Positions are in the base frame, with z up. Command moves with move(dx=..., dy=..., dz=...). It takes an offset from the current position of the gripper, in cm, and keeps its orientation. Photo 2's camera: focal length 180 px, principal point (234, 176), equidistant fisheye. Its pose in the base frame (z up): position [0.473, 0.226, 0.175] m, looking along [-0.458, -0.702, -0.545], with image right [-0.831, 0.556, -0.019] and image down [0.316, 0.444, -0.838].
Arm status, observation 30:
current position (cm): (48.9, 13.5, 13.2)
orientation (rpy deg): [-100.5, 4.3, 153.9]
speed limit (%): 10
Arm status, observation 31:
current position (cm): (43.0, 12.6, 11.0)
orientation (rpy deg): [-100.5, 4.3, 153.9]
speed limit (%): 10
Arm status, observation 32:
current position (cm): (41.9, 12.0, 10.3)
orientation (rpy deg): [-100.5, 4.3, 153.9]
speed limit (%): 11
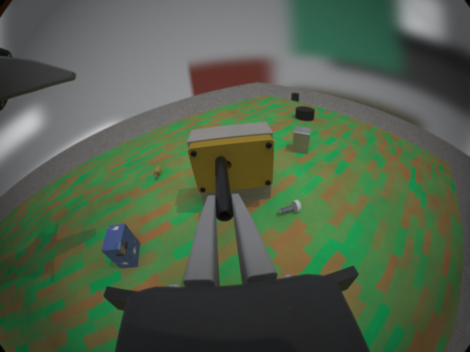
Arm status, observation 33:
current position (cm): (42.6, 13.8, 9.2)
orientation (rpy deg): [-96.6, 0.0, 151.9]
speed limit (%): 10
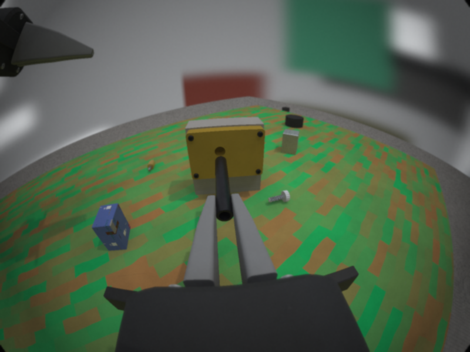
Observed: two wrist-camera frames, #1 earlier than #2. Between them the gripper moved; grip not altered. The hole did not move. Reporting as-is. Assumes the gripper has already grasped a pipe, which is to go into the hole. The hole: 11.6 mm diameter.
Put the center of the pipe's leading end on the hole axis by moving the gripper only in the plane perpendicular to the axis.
move(dx=0.0, dy=0.0, dz=0.0)

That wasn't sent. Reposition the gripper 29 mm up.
move(dx=0.0, dy=0.0, dz=2.9)
